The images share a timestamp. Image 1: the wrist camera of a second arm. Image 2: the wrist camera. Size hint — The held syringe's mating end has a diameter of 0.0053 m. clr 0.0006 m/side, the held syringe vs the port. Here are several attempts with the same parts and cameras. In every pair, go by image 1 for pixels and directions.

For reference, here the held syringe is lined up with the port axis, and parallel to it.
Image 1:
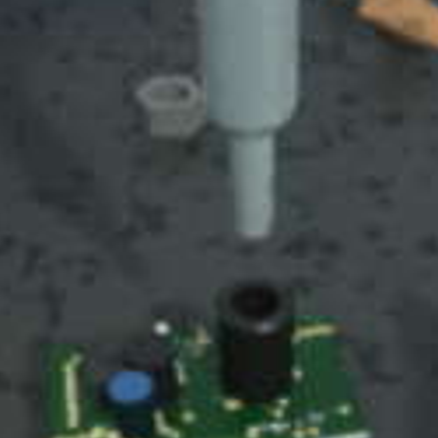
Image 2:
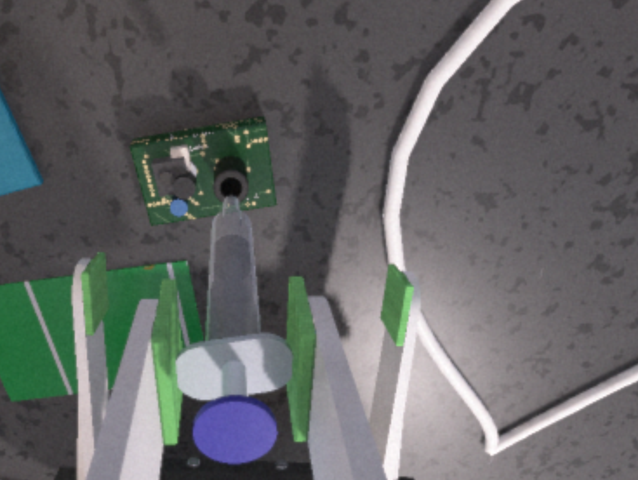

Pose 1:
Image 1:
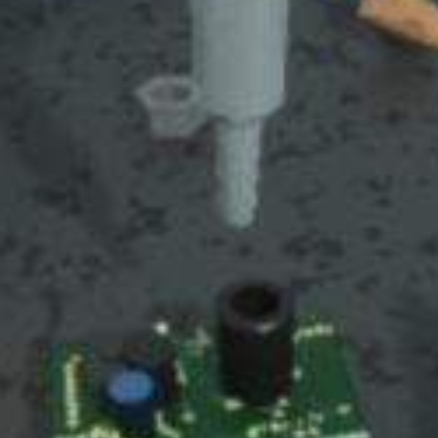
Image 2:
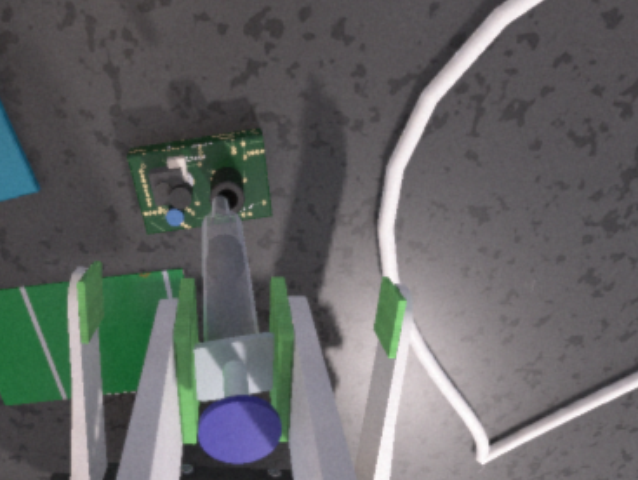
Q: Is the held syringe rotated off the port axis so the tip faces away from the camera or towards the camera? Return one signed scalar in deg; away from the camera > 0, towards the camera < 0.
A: 0
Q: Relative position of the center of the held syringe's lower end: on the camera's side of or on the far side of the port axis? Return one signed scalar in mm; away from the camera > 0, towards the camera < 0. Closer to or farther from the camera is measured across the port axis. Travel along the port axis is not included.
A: 3.3
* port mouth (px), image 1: [255, 301]
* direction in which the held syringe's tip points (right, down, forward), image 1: [-0.07, 0.72, 0.69]

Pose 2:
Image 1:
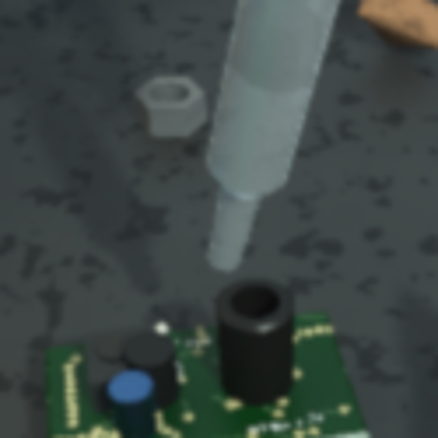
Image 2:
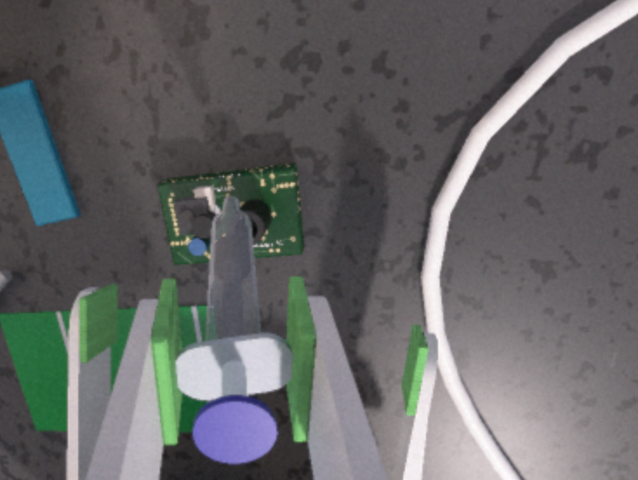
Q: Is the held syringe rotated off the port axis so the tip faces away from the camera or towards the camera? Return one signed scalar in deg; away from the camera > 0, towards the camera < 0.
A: 8
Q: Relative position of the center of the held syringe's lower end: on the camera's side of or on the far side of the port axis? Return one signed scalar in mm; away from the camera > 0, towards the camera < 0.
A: 7.4
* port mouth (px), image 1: [255, 301]
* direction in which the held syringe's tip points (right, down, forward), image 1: [-0.25, 0.61, 0.75]

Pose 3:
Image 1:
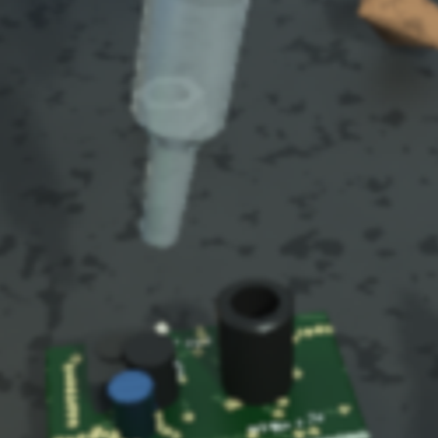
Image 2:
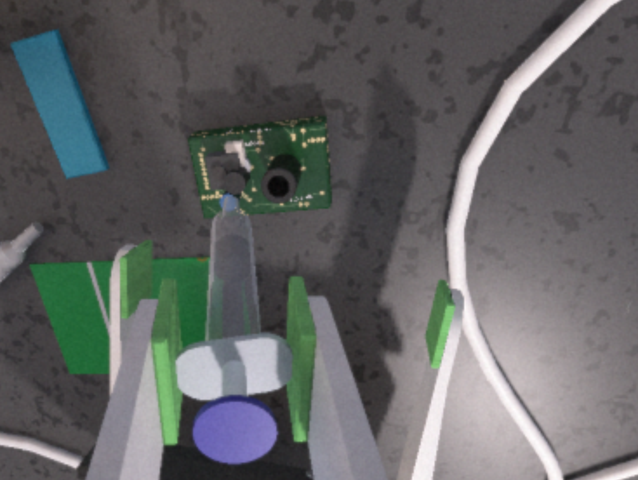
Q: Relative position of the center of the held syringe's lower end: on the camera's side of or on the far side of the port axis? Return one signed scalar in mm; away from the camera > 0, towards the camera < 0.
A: -0.6
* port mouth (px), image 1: [255, 301]
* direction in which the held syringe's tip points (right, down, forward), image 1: [-0.24, 0.71, 0.66]

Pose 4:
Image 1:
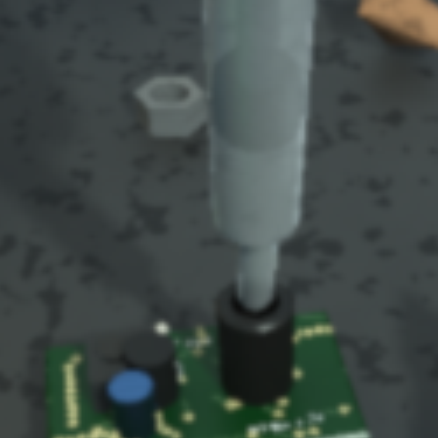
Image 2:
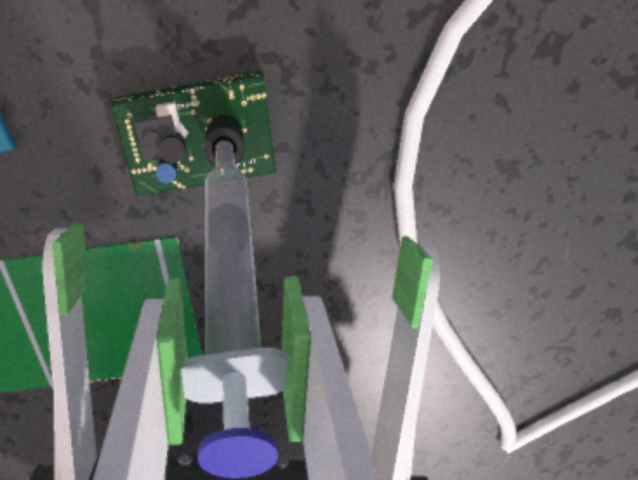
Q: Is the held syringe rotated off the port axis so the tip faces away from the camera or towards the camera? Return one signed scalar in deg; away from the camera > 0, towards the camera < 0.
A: 14
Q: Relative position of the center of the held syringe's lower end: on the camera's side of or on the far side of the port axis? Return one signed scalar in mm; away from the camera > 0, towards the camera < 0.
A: 0.4
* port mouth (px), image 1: [255, 301]
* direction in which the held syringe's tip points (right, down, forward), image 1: [-0.06, 0.54, 0.84]
